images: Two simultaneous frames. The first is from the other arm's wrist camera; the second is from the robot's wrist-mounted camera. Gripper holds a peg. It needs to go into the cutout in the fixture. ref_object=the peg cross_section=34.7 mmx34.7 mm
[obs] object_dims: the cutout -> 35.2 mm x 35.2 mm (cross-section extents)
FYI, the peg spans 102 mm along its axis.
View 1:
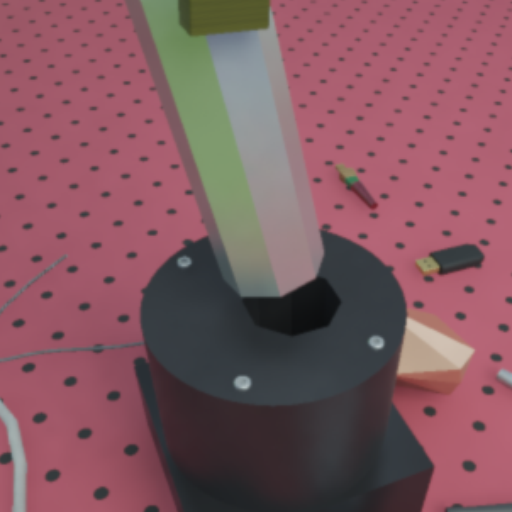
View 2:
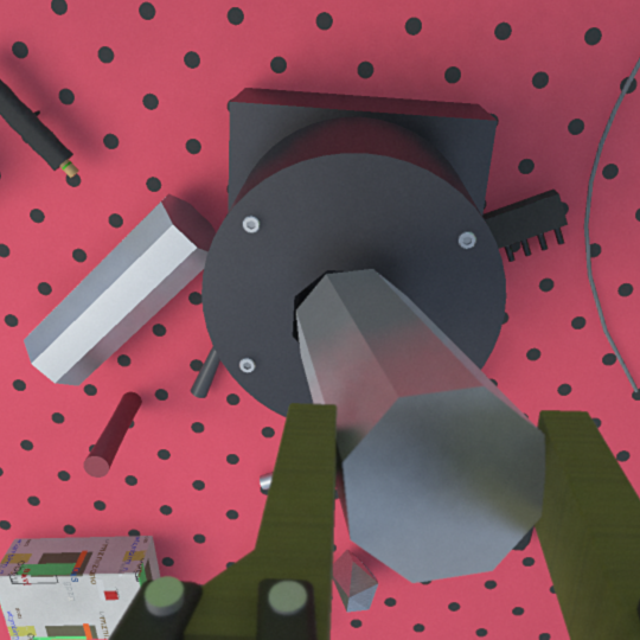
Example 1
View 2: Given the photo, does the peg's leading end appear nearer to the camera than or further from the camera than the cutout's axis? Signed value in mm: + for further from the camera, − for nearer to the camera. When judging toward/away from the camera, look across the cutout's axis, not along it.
-6.2
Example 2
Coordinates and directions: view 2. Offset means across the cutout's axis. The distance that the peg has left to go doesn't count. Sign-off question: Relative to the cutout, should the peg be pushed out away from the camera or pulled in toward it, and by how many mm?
Out away from the camera, 6.2 mm
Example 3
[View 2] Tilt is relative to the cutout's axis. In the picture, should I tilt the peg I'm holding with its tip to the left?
No
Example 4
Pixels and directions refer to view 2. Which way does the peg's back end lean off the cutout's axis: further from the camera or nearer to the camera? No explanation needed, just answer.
nearer
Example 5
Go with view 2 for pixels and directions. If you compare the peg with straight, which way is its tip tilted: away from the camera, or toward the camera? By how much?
Away from the camera, 10 degrees
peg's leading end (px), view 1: (273, 265)
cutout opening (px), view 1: (292, 301)
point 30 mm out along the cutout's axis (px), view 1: (293, 237)
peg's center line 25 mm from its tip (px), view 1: (256, 205)
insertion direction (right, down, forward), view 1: [-0.04, 0.68, 0.73]
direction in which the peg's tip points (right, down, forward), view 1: [0.18, 0.71, 0.68]
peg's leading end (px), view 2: (354, 326)
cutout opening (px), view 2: (345, 320)
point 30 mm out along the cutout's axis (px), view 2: (345, 363)
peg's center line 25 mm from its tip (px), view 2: (368, 350)
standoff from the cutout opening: 17.4 mm
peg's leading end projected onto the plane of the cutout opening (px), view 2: (354, 303)
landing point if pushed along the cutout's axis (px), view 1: (274, 301)
